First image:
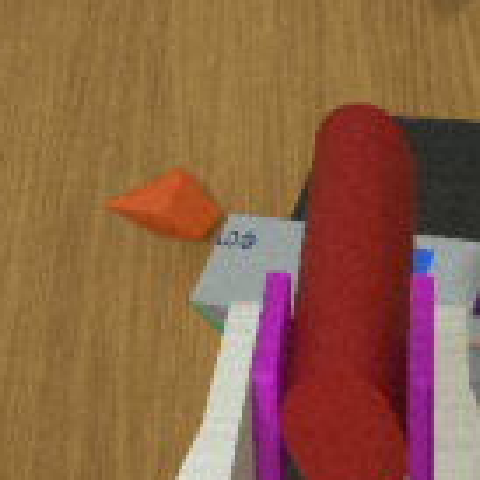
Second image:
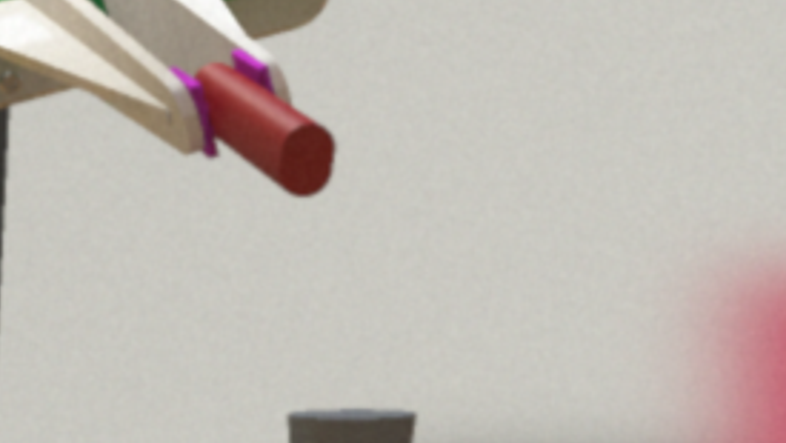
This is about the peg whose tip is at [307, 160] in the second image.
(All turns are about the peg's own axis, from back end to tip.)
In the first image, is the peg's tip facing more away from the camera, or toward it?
Away

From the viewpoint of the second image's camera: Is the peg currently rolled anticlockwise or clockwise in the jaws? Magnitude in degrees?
Clockwise, 20 degrees

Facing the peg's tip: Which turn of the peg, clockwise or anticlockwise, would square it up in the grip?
Anticlockwise
